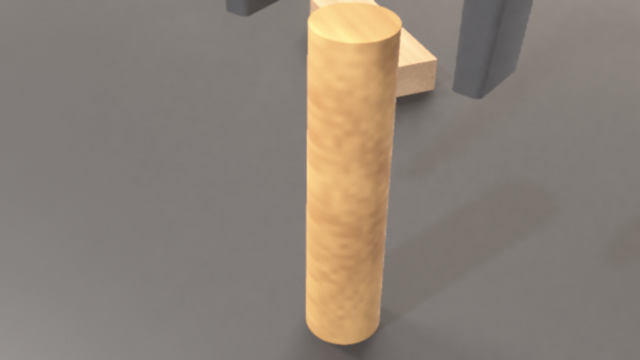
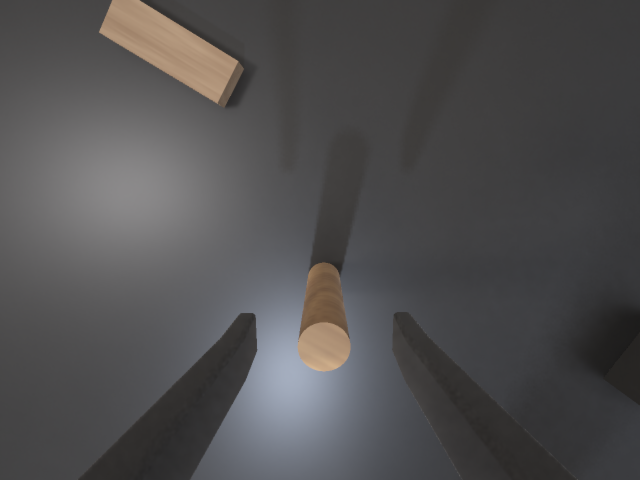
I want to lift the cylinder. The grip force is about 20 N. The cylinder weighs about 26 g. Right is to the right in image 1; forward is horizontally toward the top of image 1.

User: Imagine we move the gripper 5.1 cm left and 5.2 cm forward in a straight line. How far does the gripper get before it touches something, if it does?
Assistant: About 2.1 cm
